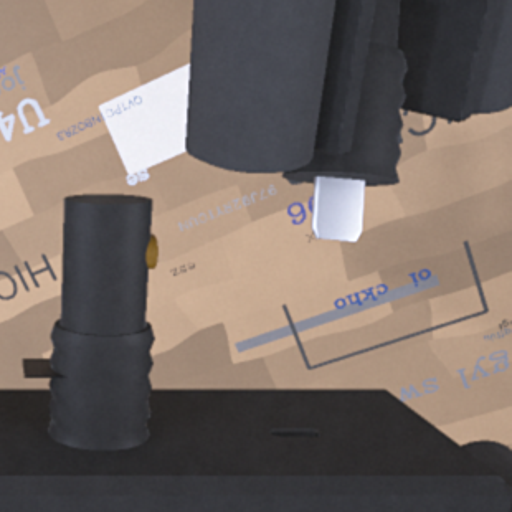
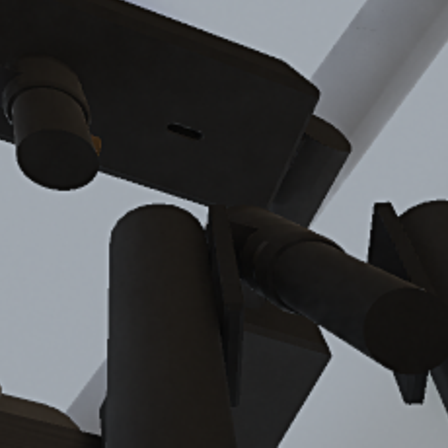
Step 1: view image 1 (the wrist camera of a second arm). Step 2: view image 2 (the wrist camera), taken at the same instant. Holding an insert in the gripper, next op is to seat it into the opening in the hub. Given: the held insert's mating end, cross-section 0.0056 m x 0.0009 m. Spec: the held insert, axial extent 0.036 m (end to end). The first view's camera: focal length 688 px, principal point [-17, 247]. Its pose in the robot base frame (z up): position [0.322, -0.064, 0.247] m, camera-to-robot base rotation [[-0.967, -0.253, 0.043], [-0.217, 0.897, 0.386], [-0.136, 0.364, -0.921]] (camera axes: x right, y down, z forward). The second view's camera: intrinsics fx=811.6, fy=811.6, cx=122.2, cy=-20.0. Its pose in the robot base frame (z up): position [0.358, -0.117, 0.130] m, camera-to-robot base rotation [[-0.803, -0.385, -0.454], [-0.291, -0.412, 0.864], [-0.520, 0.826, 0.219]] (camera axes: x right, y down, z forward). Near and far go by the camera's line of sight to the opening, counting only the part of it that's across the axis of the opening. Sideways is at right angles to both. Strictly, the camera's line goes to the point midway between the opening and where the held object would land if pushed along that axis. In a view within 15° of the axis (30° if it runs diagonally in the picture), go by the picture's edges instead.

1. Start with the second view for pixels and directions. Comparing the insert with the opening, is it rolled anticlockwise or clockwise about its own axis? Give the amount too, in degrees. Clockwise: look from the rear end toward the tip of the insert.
Anticlockwise, 1.6°
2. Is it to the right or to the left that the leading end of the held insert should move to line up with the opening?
Right
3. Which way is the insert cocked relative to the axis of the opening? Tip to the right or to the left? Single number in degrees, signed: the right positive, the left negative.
-15.6
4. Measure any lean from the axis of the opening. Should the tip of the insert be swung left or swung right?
It should be swung right.
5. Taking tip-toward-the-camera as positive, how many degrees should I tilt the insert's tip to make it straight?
5.5 degrees
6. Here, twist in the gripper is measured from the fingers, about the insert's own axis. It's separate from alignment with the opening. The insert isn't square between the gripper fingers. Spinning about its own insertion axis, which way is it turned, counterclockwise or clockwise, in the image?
clockwise
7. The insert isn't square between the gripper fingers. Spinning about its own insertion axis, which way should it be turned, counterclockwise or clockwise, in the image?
counterclockwise
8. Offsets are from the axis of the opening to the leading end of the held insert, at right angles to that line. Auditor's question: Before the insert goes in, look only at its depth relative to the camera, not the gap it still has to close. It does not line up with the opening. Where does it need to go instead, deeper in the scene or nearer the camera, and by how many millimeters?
Nearer the camera, 2.2 mm
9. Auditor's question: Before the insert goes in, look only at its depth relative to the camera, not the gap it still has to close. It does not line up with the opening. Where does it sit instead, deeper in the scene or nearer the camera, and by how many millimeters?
Deeper in the scene, 2.2 mm
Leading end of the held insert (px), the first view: [335, 239]
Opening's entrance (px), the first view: [296, 432]
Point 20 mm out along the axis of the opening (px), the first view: [314, 275]
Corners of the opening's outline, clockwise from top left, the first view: [270, 430], [317, 430], [322, 435], [274, 435]
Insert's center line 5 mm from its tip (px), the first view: [338, 194]
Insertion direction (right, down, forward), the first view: [0.00, 0.97, 0.23]
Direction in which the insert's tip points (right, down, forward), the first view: [-0.09, 1.00, -0.04]
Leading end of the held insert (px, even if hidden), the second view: [223, 228]
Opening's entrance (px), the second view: [185, 132]
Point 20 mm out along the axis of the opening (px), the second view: [221, 187]
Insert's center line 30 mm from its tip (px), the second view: [370, 309]
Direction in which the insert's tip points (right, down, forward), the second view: [-0.34, 0.04, 0.94]
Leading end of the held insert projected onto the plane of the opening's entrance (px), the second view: [178, 151]
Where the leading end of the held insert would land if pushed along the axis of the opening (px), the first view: [310, 446]
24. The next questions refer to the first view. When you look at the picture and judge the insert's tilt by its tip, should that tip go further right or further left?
The tip should go further left.
